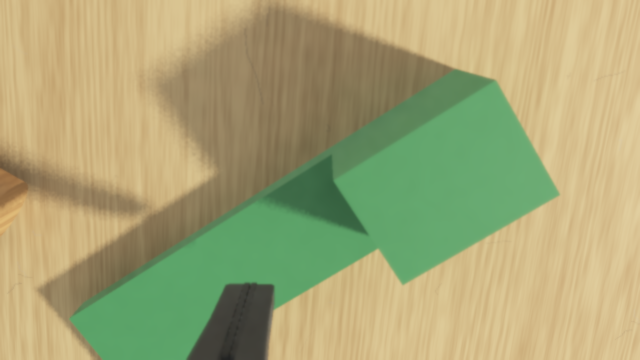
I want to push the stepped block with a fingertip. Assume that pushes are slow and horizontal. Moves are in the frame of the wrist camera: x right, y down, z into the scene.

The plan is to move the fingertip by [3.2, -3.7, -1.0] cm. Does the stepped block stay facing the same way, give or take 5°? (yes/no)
no

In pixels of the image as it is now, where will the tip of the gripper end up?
[382, 137]
